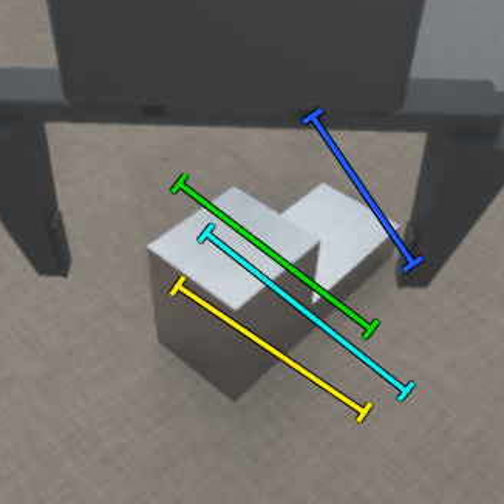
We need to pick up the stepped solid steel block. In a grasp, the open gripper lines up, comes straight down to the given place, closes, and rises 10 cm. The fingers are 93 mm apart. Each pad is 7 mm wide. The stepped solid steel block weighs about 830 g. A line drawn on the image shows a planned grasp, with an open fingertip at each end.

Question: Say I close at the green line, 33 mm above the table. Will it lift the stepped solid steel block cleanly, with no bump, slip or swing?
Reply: Yes.
